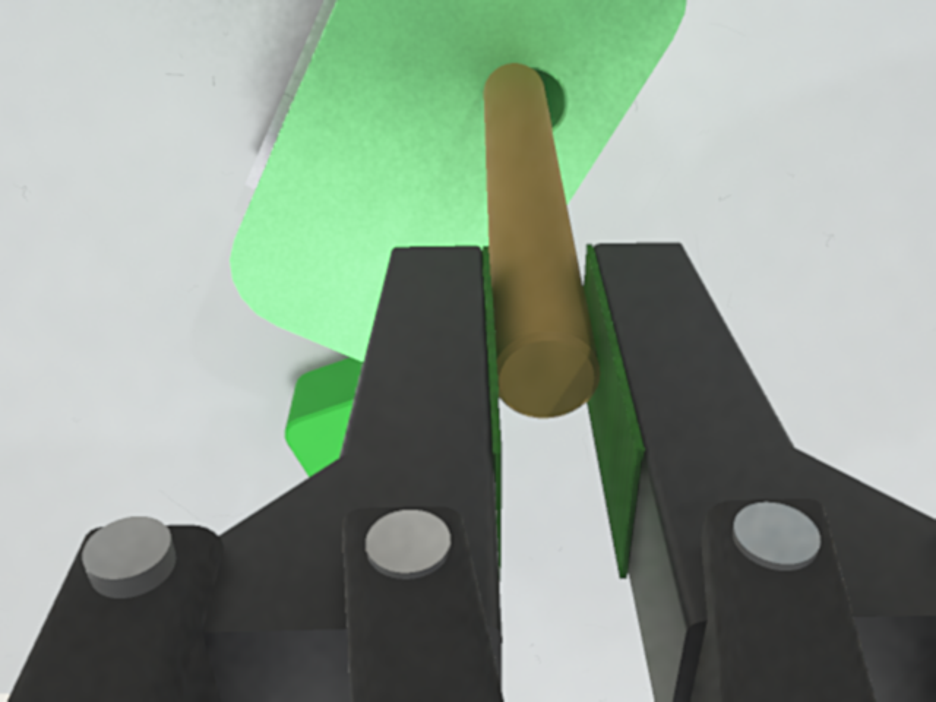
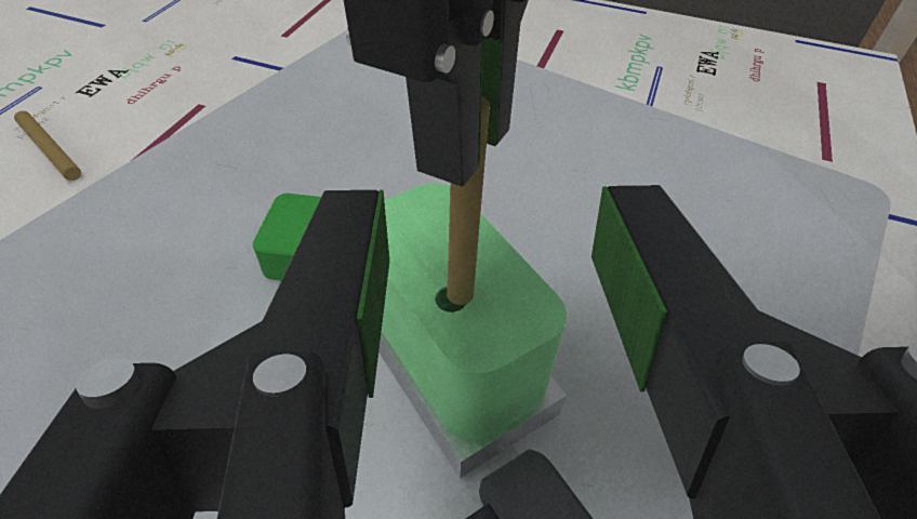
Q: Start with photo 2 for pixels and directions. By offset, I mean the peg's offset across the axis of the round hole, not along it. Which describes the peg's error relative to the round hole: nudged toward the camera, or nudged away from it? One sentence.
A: It's nudged away from the camera.

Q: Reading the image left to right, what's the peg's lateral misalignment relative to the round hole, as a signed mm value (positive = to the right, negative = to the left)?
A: +2.9 mm
